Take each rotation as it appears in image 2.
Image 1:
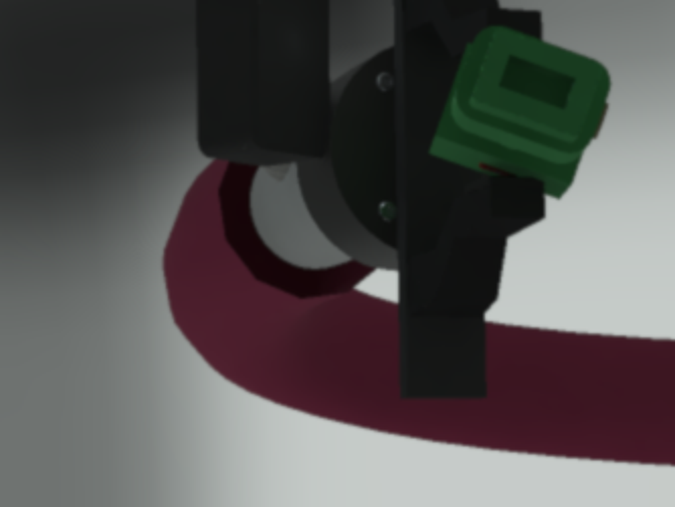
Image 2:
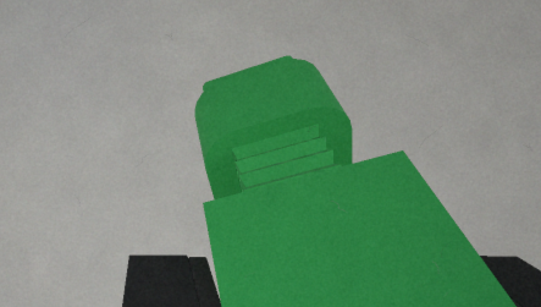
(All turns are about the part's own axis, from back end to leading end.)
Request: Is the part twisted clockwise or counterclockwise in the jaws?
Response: counterclockwise
